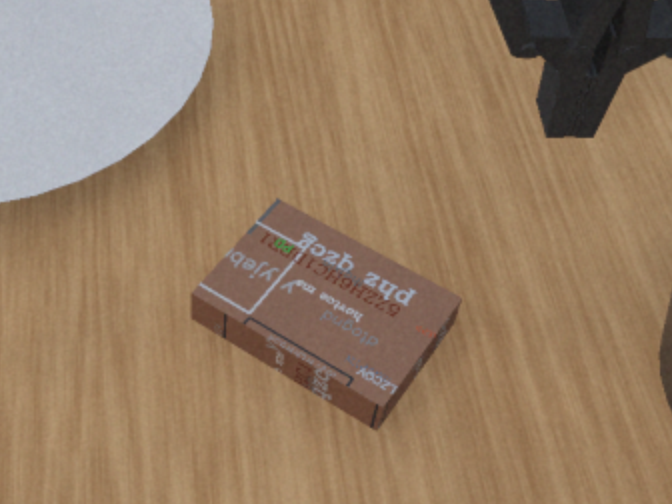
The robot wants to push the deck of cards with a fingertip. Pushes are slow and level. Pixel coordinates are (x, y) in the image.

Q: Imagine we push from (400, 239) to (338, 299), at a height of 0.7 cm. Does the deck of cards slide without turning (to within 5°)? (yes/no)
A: yes
